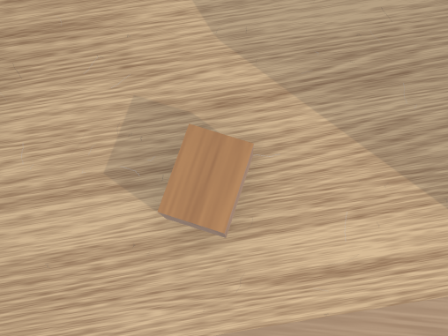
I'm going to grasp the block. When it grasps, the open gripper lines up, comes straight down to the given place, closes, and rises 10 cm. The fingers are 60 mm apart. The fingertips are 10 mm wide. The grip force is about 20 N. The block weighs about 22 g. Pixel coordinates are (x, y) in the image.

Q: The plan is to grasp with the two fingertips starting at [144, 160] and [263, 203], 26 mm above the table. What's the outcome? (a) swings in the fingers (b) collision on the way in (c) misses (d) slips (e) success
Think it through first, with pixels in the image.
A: Way in: clear.
Between the pads: nothing. They close 3 mm short of it.
Answer: c
